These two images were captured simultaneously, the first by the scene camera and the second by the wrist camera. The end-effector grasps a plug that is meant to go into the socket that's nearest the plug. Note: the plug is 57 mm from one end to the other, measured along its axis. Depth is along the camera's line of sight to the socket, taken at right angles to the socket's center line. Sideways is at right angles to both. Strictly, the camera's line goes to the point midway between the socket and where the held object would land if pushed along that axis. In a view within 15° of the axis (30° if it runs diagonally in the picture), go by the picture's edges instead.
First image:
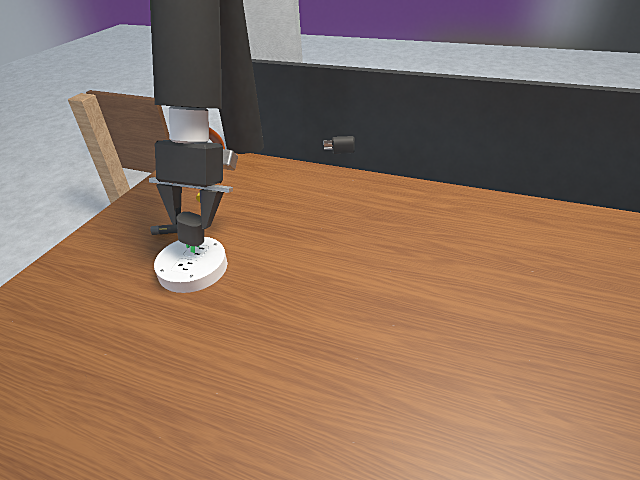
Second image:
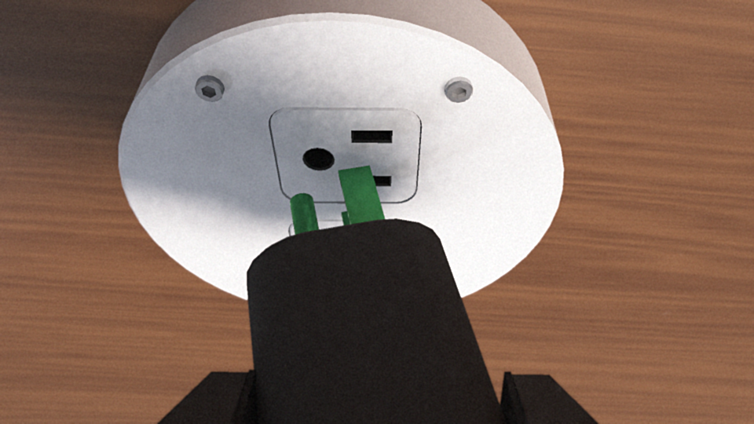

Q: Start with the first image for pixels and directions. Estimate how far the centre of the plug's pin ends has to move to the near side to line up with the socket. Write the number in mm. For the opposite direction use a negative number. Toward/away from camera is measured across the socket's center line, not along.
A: -0.8
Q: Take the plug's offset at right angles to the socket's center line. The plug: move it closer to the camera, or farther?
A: Farther
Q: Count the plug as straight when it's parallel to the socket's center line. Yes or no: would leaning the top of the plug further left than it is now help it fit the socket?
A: yes
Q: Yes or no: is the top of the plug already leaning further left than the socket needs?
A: no
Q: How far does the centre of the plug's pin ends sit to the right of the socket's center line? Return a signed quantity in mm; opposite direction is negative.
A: -5.0
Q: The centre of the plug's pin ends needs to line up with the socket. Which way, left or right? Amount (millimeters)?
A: 5.0 mm right
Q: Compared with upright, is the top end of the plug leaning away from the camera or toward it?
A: toward
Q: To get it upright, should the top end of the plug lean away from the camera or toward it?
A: away
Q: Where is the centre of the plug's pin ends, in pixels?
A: [191, 248]
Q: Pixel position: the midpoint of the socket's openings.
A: [196, 250]
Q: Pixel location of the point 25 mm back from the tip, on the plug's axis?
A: [191, 235]
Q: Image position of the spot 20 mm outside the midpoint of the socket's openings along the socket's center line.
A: [193, 239]
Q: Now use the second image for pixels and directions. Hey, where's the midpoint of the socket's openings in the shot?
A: [347, 159]
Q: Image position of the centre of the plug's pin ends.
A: [329, 194]
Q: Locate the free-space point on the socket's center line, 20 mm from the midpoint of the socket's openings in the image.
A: [342, 236]
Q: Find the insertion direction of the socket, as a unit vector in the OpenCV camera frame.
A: [0.01, -0.76, 0.65]
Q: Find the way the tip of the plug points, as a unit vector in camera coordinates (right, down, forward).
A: [-0.21, -0.75, 0.63]
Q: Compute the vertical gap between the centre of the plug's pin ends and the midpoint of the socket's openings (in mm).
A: 6.3
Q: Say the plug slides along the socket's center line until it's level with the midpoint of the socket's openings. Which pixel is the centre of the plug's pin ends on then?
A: [331, 172]
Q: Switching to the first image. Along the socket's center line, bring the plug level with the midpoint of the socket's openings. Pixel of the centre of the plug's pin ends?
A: [192, 251]
